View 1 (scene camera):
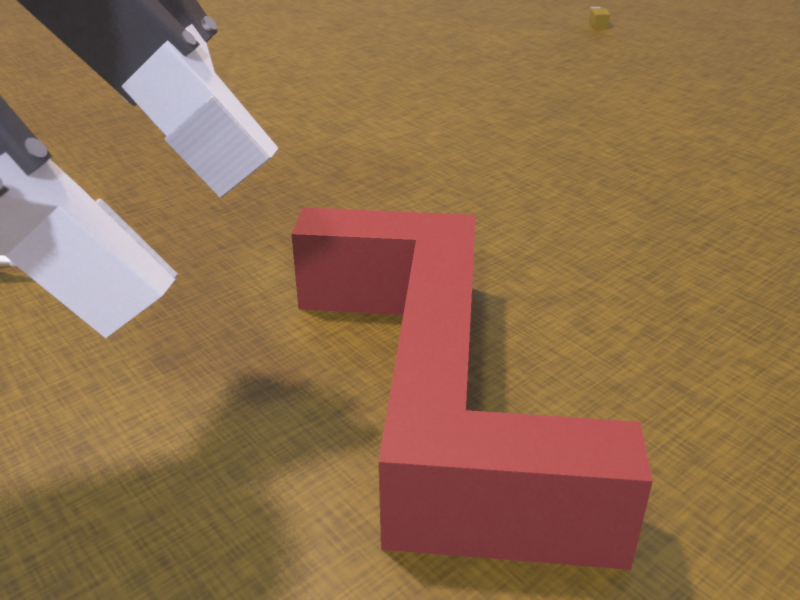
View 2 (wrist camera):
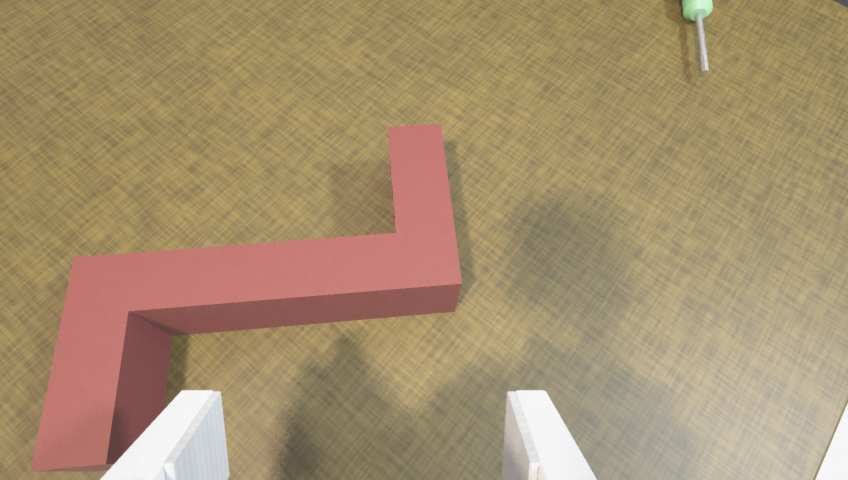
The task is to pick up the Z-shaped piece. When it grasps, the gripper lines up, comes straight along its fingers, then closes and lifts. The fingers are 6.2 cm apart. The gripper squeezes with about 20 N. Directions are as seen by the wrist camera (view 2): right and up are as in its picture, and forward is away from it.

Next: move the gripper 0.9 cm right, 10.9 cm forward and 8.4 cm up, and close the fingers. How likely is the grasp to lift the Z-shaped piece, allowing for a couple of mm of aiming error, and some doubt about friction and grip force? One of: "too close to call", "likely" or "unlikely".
likely
